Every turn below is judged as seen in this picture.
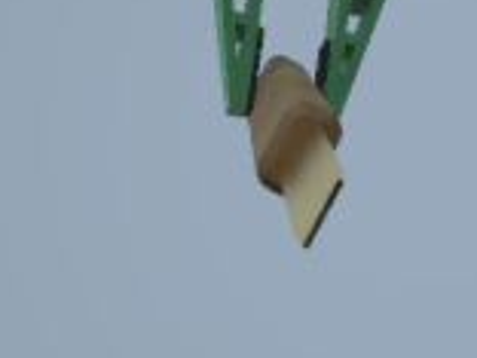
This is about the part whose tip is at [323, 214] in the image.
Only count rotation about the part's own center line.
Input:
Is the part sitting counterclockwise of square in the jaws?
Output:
no
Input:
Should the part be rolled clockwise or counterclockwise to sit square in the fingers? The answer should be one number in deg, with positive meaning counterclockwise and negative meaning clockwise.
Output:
17.4
